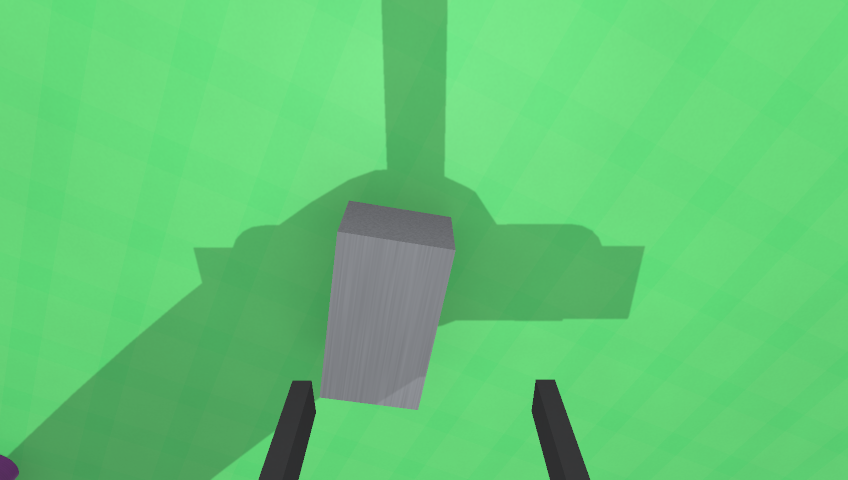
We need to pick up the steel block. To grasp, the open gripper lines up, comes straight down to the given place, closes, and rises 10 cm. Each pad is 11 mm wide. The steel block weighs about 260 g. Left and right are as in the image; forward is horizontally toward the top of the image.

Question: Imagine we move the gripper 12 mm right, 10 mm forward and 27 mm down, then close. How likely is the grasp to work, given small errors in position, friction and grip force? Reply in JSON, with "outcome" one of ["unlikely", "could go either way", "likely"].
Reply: {"outcome": "unlikely"}

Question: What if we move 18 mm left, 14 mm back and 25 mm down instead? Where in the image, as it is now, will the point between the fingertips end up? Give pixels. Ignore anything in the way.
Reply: [365, 367]
